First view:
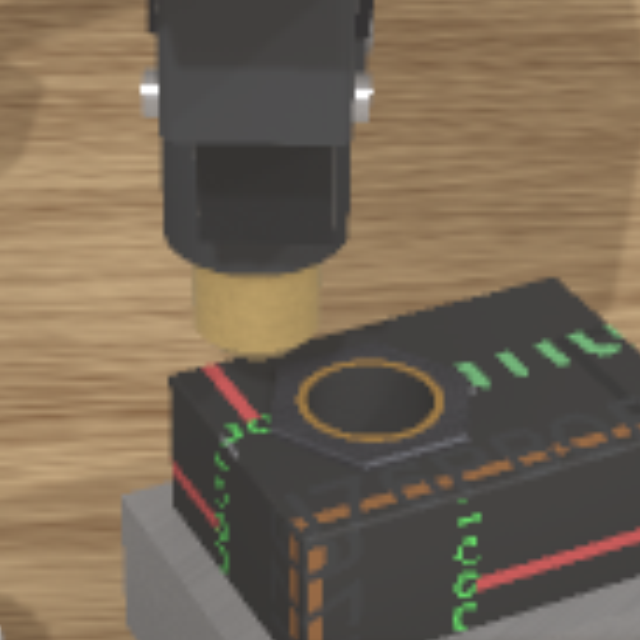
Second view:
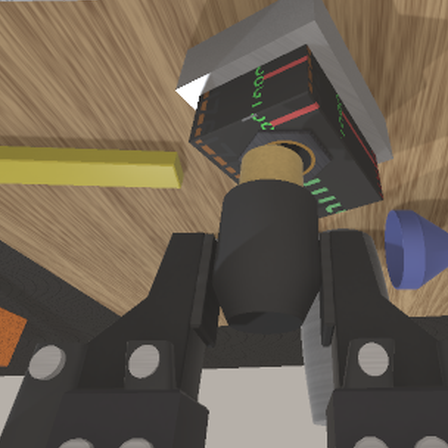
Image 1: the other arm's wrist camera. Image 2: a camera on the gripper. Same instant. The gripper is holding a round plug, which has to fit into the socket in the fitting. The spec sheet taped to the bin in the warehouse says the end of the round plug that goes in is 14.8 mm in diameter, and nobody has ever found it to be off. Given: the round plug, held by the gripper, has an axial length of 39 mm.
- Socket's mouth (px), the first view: (370, 399)
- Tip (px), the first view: (257, 335)
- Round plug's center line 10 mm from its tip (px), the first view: (256, 260)
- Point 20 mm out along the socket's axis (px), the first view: (374, 252)
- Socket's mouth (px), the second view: (284, 160)
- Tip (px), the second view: (272, 158)
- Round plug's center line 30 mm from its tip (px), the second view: (267, 277)
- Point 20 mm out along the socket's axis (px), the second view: (283, 221)
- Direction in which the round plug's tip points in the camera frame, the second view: [0.00, -0.77, 0.63]
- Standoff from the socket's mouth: 10.1 mm
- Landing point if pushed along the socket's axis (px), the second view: (273, 128)
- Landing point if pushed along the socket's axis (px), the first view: (257, 408)
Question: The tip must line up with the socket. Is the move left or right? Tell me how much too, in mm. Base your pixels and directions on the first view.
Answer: Right, 13.4 mm
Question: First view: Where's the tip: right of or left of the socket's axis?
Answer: Left
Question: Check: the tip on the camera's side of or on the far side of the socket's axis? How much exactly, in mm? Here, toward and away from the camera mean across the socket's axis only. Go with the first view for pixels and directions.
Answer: Camera's side, 2.0 mm
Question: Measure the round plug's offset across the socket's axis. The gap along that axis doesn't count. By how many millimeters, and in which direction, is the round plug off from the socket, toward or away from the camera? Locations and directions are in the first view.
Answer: 2.0 mm toward the camera
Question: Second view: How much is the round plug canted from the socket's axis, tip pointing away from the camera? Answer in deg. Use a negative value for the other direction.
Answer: 0
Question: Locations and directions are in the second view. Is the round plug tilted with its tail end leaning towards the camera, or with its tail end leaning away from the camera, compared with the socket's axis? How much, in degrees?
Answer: 0 degrees
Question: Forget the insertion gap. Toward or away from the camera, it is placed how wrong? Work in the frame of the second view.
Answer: Too much toward the camera
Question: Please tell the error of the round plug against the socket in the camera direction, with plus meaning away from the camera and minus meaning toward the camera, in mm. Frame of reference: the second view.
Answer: -13.2 mm
